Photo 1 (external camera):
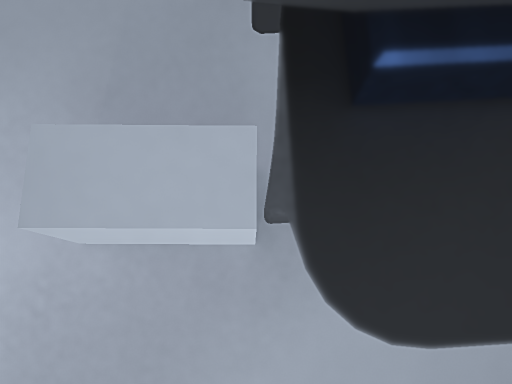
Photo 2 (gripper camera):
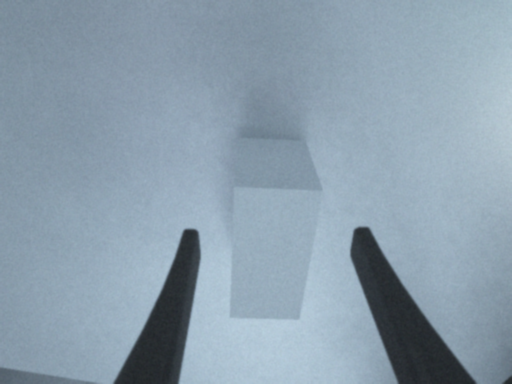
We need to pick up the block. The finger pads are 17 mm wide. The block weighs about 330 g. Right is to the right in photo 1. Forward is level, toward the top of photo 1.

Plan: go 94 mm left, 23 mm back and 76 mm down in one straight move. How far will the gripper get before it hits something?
About 92 mm
